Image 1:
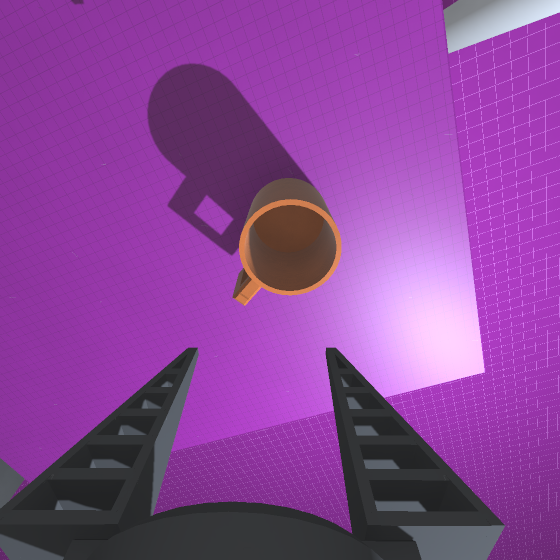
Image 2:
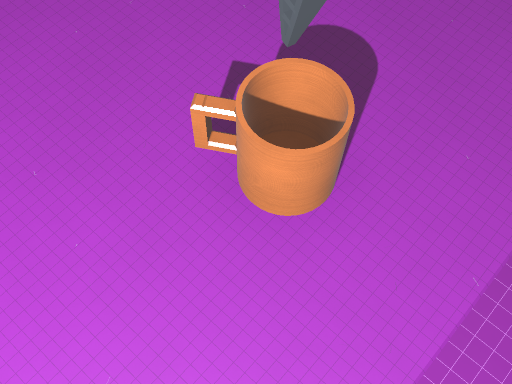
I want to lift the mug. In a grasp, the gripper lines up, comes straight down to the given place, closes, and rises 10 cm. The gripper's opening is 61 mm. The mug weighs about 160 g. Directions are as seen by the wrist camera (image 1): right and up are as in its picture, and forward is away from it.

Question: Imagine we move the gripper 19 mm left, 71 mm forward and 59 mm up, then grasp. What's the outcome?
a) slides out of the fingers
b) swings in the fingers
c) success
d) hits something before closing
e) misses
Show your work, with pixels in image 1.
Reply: Open fingertips: (196, 243) and (283, 243)
Their height above the table: 65 mm
Way in: clear.
The fingers overlap it by 11 mm from their tips.
Width at the pads: 3 mm
Once gripped, the pads press on it head-on.
Weight: about 160 g
Center of mass: (283, 236), 29 mm horizontally from the middle of where it's gripped
The pads can hold that.
Answer: c

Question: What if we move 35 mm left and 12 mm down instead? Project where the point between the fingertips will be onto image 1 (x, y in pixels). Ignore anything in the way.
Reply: (188, 375)

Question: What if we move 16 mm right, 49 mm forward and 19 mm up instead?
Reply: (291, 303)

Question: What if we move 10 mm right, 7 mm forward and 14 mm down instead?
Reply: (282, 376)

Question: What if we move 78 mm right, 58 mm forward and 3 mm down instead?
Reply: (386, 336)

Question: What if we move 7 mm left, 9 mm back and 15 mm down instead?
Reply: (244, 389)

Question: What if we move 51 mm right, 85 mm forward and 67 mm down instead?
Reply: (337, 416)

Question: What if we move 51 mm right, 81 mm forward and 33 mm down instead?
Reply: (338, 371)

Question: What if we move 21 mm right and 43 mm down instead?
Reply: (306, 441)
